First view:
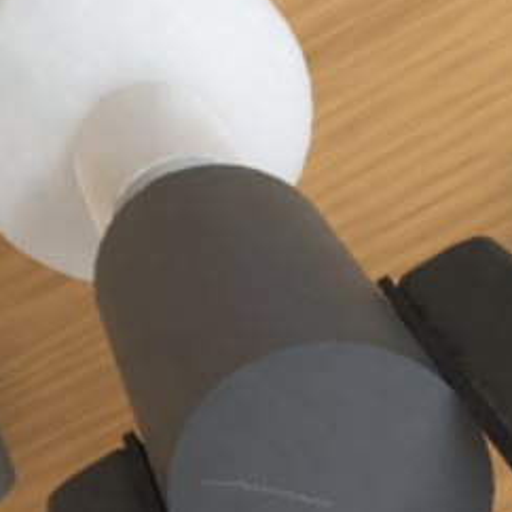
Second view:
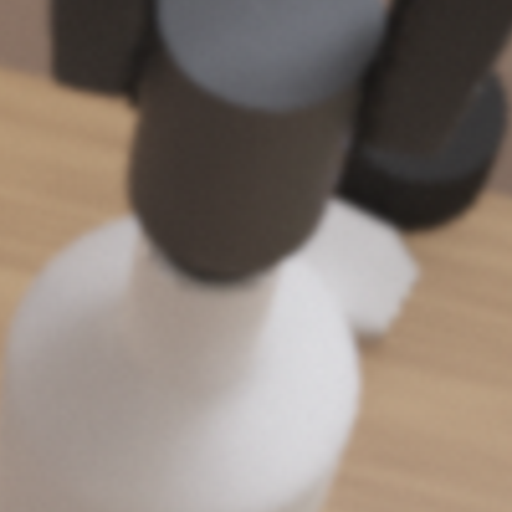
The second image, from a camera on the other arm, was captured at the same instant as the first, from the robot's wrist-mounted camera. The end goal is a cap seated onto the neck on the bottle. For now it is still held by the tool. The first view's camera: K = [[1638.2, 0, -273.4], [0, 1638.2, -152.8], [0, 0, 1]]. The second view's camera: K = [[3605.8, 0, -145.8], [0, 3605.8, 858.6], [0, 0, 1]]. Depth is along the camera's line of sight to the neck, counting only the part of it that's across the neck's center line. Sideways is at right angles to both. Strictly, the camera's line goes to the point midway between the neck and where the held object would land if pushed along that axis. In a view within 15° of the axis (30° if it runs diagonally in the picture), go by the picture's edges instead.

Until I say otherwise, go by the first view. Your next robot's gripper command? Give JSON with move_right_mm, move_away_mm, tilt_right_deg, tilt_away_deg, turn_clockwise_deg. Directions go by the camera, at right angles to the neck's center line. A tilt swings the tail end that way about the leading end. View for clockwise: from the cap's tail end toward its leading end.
{"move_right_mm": 0.0, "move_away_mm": 0.0, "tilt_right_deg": 0, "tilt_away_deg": 0, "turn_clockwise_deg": 0}
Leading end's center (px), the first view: x=216, y=279
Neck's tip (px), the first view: x=193, y=236
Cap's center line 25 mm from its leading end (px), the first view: x=312, y=459
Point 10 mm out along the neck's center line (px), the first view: x=222, y=291
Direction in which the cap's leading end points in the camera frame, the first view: [0.07, -0.15, 0.99]
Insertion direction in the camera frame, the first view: [0.07, -0.16, 0.99]
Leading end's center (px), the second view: x=227, y=184
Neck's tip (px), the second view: x=216, y=228
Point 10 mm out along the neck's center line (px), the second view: x=230, y=172
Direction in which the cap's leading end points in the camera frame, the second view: [-0.02, 0.30, 0.95]
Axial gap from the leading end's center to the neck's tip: 7.9 mm
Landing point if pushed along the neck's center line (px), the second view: x=216, y=228
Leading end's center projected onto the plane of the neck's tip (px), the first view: x=193, y=236
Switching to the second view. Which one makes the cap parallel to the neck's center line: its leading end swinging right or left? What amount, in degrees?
Right, 0.1 degrees
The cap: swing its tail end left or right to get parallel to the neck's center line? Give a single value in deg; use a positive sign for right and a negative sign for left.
-0.1
